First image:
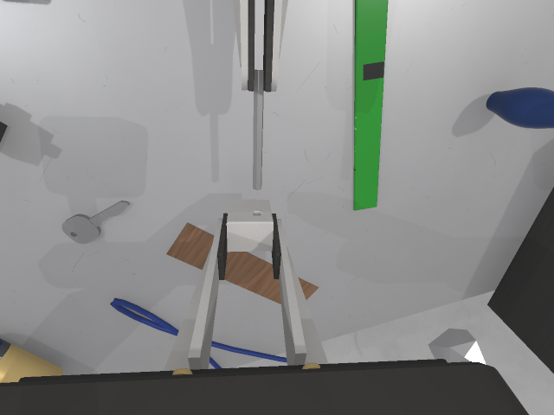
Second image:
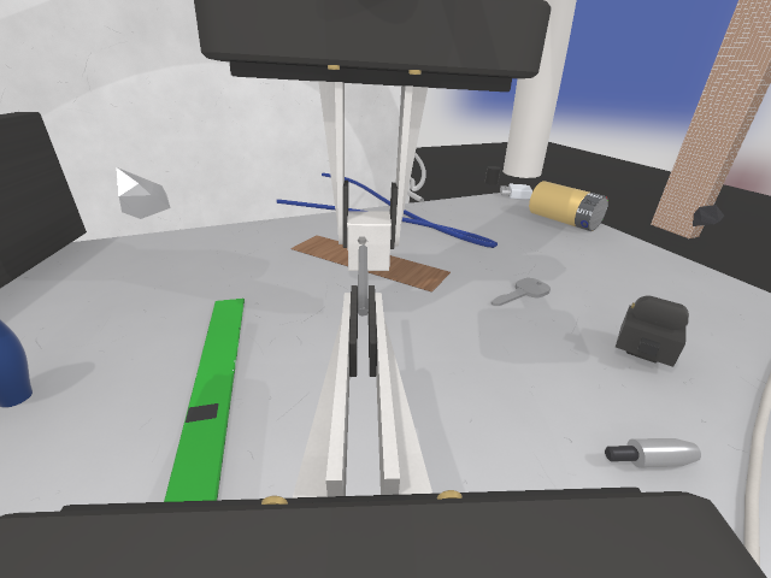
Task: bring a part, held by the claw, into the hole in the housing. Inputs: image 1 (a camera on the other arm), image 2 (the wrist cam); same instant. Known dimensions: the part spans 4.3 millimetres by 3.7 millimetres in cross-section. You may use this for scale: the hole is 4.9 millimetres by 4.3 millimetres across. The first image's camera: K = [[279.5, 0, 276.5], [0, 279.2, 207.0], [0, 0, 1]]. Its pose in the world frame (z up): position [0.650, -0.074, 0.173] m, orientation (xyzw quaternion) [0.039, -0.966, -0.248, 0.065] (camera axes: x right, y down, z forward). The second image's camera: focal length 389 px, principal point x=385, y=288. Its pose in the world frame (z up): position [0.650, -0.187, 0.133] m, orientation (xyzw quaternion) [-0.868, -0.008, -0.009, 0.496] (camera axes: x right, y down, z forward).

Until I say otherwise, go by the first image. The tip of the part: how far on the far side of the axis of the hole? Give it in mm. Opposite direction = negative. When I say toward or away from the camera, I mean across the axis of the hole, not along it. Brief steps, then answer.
The first image: tip at x=257, y=188, hole at x=257, y=213
The second image: tip at x=362, y=248, hole at x=362, y=241
Let g be the gap along the axis, d the offset away from the first image's camera, and s the offset to the right in the first image
s ≈ -0.2 mm
In the first image it looks 11.3 mm out along the axis: 0.9 g + 0.44 d = 11.3
In the second image it looks 3.1 mm out along the axis: 0.46 g + 0.89 d - 0.04 s = 3.1
Solving: g = 14.5 mm, d = -4.0 mm
Final answer: -4.0
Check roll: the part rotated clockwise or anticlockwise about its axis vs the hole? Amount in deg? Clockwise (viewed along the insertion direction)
Can't tell exactly from this view: somewhere between 12 degrees anticlockwise and 50 degrees anticlockwise. I'd look again from closer, or from another side.
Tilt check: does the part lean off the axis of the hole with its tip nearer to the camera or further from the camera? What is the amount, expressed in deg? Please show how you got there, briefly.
If it were straight, the part would be seen about 69° from end-on
It's seen about 69° from end-on
Its rear end leans 69 - 69 = 0°
Final answer: 0 degrees
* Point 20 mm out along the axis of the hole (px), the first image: x=257, y=174
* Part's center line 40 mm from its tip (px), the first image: x=258, y=95
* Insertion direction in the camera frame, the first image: [-0.05, 0.91, 0.42]
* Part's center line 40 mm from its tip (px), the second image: x=362, y=298
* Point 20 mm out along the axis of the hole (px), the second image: x=362, y=261
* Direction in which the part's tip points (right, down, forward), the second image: [-0.05, -0.57, 0.82]
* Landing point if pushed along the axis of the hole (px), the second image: x=362, y=234
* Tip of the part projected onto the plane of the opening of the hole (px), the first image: x=256, y=217
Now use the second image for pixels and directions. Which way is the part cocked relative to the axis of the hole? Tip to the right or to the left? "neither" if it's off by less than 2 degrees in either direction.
neither
